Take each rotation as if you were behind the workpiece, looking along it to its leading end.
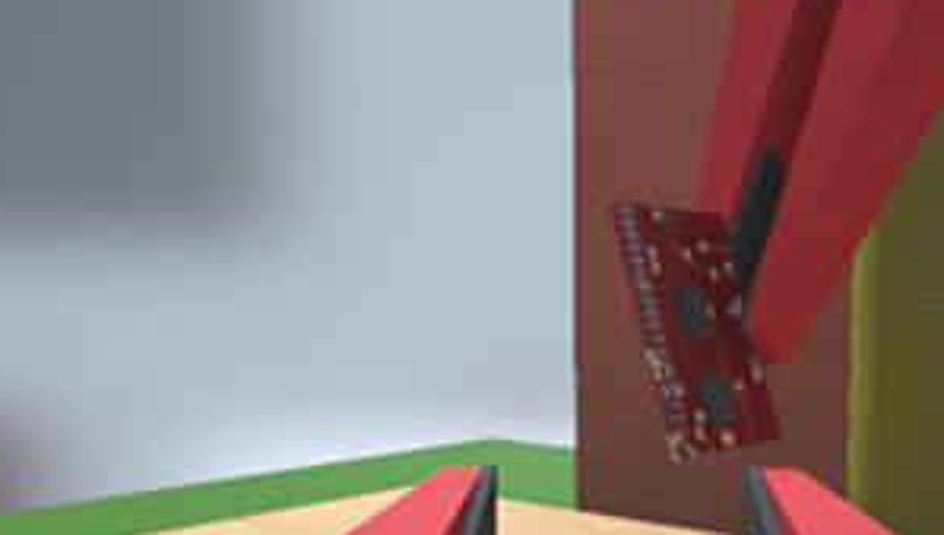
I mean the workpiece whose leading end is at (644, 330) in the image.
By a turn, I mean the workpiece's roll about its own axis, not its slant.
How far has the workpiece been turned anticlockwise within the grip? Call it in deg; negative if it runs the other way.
-18
